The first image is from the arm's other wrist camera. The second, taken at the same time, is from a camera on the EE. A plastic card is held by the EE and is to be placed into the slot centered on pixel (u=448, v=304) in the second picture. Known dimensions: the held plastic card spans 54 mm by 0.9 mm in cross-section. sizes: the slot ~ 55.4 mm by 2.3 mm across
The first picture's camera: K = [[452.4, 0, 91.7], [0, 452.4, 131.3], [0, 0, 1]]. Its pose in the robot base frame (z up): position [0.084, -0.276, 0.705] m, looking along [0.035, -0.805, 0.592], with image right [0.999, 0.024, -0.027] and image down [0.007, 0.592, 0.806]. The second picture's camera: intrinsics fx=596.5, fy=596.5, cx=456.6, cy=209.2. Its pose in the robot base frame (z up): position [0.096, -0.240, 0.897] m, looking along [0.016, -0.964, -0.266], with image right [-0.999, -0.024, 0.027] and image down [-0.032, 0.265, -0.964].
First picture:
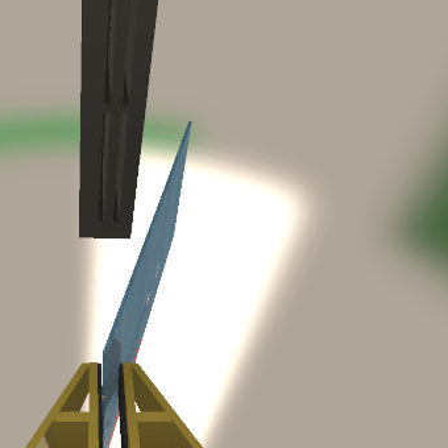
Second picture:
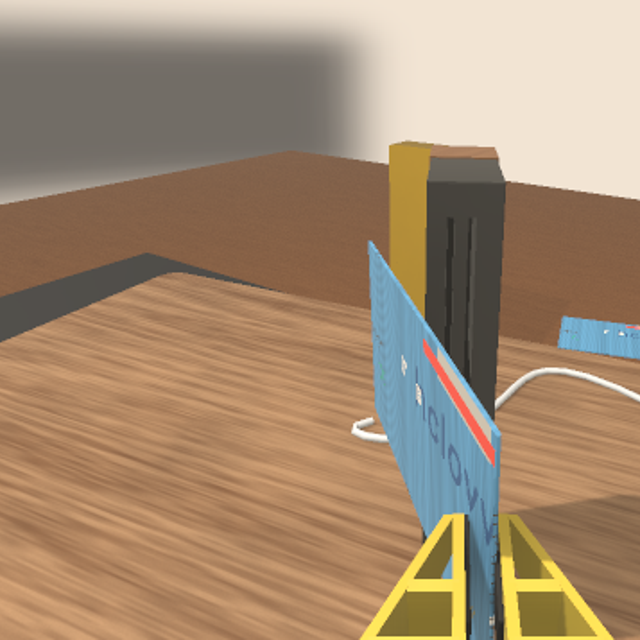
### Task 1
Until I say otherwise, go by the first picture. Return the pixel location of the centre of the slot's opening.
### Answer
(119, 173)
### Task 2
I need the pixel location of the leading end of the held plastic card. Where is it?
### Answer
(181, 183)
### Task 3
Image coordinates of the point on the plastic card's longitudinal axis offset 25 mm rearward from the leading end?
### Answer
(165, 229)
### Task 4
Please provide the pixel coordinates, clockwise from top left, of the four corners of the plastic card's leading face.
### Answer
(188, 124), (191, 124), (174, 232), (172, 232)
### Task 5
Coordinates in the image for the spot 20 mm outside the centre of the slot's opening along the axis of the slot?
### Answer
(122, 211)
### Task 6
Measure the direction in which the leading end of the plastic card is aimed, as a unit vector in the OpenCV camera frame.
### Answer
[0.35, -0.52, 0.78]
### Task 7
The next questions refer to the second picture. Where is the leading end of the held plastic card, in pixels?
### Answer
(373, 327)
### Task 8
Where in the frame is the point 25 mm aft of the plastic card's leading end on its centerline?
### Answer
(395, 373)
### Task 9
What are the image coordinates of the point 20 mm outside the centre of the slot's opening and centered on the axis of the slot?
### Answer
(448, 335)
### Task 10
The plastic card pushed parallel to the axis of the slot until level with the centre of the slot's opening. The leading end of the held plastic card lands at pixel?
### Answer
(376, 314)
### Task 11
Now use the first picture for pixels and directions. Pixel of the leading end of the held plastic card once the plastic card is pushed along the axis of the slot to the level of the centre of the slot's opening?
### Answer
(177, 167)
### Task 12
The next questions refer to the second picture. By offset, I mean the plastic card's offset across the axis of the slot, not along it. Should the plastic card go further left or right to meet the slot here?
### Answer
right
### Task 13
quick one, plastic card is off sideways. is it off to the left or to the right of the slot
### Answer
to the left
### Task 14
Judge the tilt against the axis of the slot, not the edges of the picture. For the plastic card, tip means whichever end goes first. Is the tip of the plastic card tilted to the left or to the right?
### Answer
The tip is tilted to the left.
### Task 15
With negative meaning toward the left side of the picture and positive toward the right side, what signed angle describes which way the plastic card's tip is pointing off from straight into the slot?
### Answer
-20.6°
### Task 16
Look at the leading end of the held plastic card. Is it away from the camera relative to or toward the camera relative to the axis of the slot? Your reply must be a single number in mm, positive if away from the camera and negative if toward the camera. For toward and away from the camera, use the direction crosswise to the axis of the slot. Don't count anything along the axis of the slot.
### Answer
6.6
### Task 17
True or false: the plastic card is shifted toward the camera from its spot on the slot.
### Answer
False
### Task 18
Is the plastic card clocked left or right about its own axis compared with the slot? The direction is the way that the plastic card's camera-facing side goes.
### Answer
left
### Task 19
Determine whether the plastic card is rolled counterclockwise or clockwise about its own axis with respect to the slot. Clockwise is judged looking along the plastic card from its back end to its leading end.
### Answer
counterclockwise
